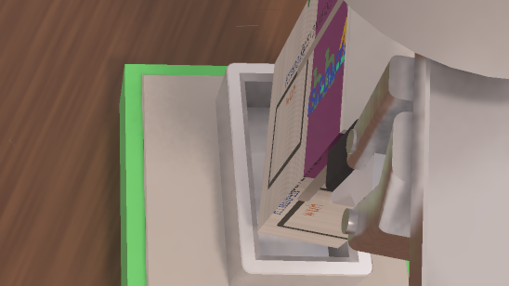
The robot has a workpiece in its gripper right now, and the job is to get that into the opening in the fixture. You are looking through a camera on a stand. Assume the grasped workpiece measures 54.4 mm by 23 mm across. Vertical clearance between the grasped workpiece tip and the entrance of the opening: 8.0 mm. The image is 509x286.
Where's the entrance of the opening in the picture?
x=295, y=162
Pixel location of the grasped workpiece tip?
x=304, y=152
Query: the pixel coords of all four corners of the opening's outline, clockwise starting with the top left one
x=245, y=78, x=326, y=80, x=351, y=255, x=261, y=253
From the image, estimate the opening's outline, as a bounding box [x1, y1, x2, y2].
[245, 78, 351, 255]
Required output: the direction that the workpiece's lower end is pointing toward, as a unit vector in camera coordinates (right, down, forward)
[-0.01, 0.43, 0.90]
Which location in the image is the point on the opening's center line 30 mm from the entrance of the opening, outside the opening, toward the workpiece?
x=321, y=120
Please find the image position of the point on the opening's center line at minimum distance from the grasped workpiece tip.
x=302, y=151
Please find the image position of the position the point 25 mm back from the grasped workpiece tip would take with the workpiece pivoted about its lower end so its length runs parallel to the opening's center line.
x=326, y=116
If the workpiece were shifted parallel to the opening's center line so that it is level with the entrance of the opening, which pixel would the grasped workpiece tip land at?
x=297, y=162
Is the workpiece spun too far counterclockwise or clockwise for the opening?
Clockwise
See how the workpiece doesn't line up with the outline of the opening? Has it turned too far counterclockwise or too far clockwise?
clockwise
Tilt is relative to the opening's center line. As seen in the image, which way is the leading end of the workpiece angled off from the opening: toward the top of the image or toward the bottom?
top
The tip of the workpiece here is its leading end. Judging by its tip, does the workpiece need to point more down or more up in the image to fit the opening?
down
